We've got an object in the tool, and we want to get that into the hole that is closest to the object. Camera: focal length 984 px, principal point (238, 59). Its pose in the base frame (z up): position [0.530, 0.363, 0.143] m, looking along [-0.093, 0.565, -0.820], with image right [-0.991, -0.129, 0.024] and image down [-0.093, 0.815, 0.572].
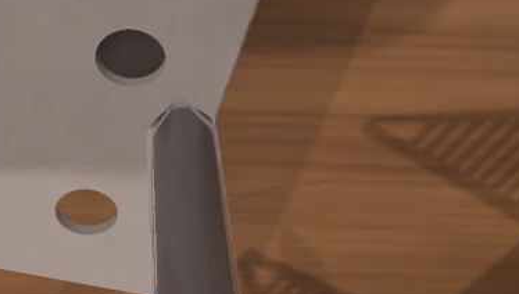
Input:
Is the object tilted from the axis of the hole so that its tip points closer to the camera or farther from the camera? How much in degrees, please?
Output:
farther, 7.4°
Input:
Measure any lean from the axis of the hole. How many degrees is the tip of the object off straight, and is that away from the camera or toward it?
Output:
7.4°, away from the camera
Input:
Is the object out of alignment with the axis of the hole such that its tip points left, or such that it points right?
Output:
left
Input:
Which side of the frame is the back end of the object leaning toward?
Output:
Right
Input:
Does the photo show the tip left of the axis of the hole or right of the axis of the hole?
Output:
right
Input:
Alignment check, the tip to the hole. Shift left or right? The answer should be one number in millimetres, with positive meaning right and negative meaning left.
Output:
-6.9
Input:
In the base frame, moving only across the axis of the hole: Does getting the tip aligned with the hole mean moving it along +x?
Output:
yes
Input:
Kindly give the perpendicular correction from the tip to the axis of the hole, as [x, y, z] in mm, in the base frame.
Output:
[6.8, 1.1, 0.0]
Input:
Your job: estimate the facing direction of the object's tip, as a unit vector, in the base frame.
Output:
[0.05, 0.13, -0.99]
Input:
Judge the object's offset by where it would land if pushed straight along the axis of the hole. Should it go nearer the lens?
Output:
No
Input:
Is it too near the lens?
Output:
Yes
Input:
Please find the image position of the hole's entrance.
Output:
(130, 58)
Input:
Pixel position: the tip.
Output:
(180, 105)
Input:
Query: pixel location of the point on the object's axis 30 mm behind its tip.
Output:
(193, 260)
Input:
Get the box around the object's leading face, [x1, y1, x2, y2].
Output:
[171, 98, 188, 112]
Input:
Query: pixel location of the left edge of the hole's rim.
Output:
(95, 55)
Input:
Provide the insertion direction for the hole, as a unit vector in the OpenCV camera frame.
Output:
[-0.02, -0.57, 0.82]
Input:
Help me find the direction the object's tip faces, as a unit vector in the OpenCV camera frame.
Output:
[-0.09, -0.47, 0.88]
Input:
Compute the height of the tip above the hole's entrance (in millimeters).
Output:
10.8 mm
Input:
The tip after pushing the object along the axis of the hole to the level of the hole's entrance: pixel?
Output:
(182, 56)
